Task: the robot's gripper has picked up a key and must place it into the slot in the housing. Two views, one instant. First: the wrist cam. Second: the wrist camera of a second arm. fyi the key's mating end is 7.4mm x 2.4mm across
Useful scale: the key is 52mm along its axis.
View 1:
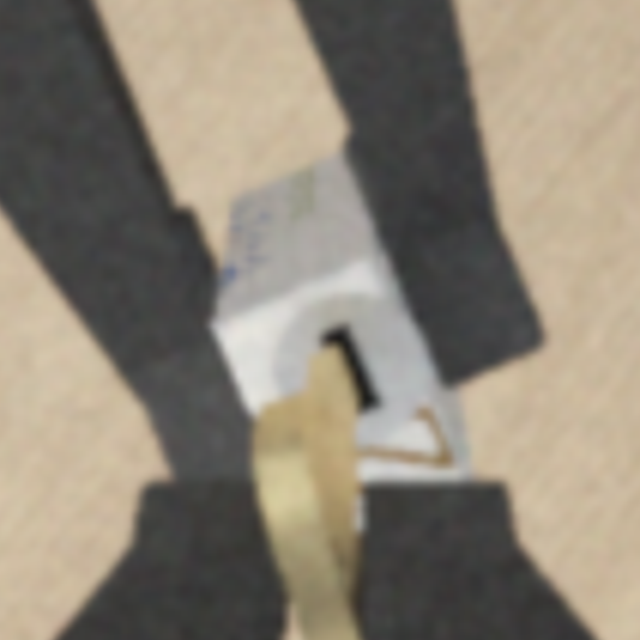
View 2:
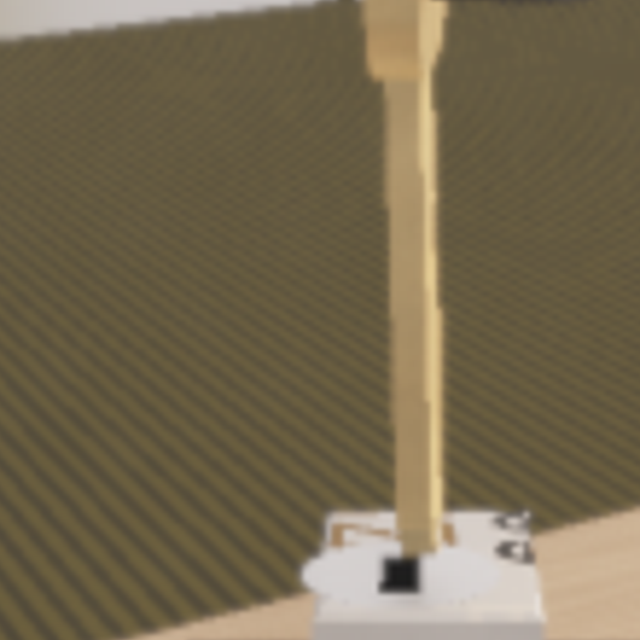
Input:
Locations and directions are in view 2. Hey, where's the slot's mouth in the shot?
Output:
[401, 574]
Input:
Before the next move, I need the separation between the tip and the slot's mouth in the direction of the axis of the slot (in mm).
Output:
1.7 mm
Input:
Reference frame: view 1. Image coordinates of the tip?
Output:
[336, 385]
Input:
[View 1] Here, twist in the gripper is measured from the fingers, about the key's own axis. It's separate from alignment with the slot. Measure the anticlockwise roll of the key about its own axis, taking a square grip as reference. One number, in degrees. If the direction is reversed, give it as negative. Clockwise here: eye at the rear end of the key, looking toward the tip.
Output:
18
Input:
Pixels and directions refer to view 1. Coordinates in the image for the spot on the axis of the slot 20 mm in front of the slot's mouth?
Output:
[353, 469]
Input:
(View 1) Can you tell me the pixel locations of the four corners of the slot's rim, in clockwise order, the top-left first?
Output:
[316, 334], [347, 321], [384, 406], [353, 419]
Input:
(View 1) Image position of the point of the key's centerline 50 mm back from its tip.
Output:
[318, 587]
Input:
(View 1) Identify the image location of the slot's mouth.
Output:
[350, 370]
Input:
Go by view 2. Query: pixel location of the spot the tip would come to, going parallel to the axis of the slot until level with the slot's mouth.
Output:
[421, 573]
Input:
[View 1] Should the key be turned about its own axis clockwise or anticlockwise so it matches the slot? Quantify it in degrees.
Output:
anticlockwise, 6°
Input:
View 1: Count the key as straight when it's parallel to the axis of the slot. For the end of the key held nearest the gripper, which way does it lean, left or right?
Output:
left
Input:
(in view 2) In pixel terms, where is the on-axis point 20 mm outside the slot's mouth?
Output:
[401, 275]
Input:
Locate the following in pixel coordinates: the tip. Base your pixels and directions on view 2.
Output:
[421, 548]
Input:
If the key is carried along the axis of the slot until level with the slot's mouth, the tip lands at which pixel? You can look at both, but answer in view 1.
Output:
[336, 378]
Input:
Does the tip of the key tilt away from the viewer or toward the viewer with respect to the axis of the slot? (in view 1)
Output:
away
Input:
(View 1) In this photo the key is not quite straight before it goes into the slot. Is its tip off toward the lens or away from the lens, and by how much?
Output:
Away from the lens, 7°
